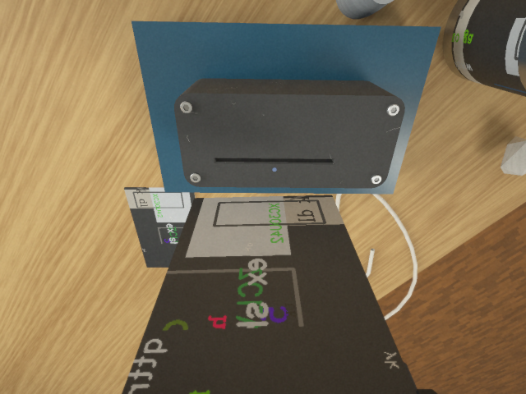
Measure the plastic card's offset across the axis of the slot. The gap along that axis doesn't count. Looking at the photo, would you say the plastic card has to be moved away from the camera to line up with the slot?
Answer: No
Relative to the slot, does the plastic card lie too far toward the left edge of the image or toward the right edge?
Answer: It lies too far toward the left edge.
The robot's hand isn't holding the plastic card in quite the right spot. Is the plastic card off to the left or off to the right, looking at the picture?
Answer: It's off to the left.
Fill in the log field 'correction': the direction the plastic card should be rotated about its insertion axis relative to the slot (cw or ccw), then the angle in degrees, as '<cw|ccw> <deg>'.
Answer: cw 2
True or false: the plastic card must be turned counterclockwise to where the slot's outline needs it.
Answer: False
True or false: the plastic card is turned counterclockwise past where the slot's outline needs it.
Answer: True
